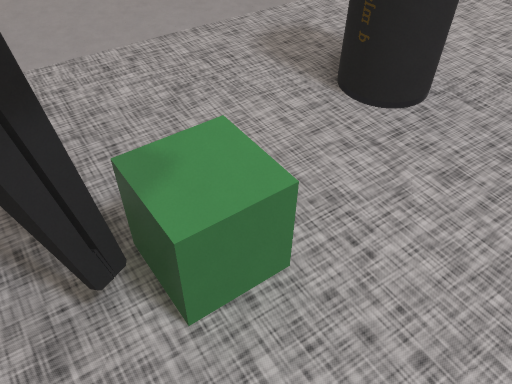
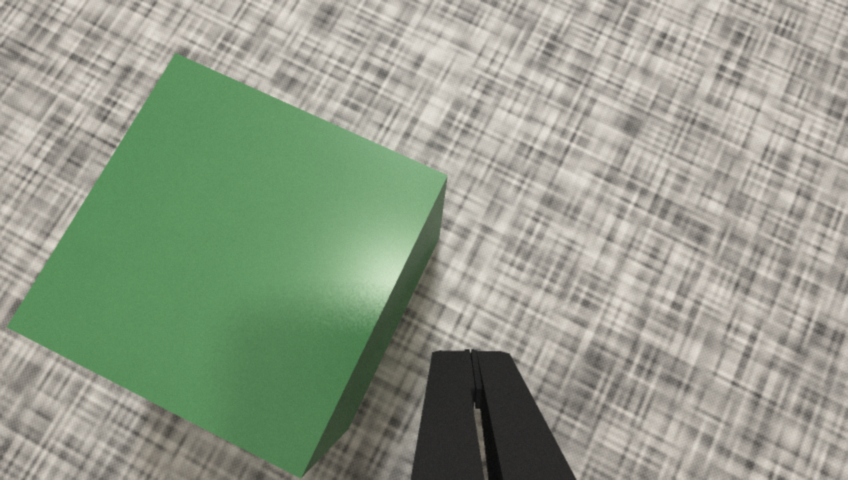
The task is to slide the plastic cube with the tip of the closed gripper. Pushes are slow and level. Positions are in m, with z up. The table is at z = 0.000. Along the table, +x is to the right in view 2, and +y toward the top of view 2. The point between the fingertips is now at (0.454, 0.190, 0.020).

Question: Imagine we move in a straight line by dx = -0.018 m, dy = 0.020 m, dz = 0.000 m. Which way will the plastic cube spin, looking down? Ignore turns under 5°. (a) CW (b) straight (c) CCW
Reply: c

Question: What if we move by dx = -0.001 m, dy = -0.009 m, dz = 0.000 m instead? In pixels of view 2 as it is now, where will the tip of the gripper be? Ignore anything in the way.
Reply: (467, 402)

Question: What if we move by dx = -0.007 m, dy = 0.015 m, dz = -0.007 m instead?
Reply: (437, 294)

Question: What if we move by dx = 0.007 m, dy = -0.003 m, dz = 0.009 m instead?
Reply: (510, 375)

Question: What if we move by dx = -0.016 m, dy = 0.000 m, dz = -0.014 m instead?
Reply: (398, 357)
